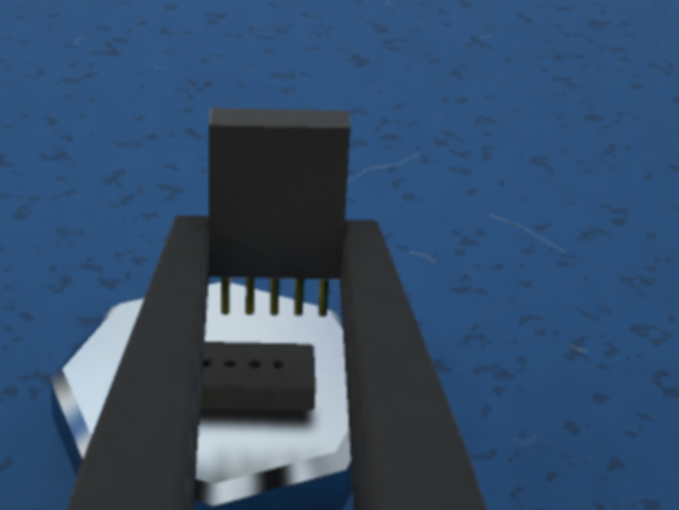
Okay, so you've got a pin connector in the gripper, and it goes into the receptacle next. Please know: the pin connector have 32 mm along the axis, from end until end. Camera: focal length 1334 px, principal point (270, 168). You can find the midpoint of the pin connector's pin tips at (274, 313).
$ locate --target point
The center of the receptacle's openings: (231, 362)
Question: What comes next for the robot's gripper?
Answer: Move the pin connector 6.1 mm left. Then push it straight in.
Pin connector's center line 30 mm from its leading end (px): (279, 130)
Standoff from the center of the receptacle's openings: 9.4 mm
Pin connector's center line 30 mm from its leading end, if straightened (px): (280, 130)
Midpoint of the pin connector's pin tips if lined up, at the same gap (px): (231, 311)
